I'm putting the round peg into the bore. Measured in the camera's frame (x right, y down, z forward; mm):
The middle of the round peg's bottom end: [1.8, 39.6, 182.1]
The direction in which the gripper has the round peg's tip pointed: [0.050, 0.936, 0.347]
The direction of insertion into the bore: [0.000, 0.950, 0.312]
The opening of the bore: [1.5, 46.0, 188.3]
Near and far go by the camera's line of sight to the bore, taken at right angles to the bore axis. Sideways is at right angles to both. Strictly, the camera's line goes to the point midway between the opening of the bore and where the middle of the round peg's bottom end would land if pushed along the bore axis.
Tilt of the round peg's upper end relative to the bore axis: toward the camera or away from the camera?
toward
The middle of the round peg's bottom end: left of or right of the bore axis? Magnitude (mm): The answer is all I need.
0 mm
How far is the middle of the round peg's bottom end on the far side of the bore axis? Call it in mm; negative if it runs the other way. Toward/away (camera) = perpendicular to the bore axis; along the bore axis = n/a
-4
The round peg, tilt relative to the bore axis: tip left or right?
right
